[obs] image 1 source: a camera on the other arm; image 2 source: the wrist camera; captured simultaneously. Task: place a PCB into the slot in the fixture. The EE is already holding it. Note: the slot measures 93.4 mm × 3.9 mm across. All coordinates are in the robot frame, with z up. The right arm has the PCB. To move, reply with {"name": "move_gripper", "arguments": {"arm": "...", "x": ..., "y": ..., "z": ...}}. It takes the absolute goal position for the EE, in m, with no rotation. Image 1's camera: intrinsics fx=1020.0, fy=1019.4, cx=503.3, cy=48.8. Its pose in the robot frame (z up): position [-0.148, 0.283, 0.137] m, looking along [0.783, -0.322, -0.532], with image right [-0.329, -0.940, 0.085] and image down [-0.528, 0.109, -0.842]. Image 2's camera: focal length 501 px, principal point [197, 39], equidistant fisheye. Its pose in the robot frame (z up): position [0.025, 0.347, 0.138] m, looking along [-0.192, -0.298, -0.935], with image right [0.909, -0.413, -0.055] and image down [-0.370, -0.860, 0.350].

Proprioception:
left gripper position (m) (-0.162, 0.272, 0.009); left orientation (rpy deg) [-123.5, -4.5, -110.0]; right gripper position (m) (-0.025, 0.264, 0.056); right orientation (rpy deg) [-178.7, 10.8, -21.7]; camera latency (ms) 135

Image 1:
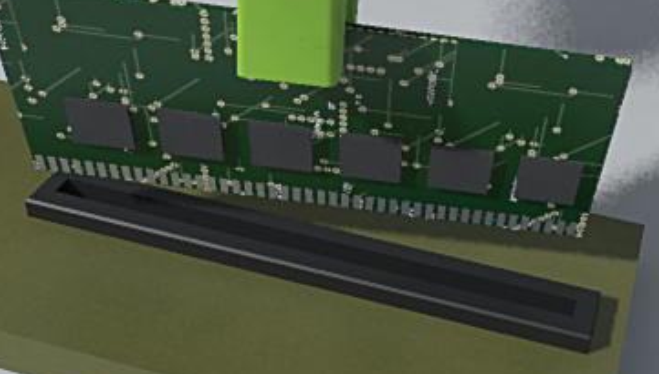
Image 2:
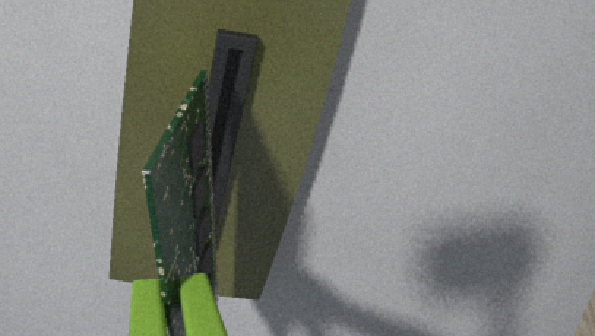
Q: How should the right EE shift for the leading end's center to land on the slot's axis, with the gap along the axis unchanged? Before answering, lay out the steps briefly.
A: Now at (-0.025, 0.264, 0.056)
Move by (-0.001, 0.001, 0.000)
x: -0.025 - 0.001 = -0.026
y: 0.264 + 0.001 = 0.265
z: 0.056 + 0.000 = 0.056
So: {"name": "move_gripper", "arguments": {"arm": "right", "x": -0.026, "y": 0.265, "z": 0.056}}
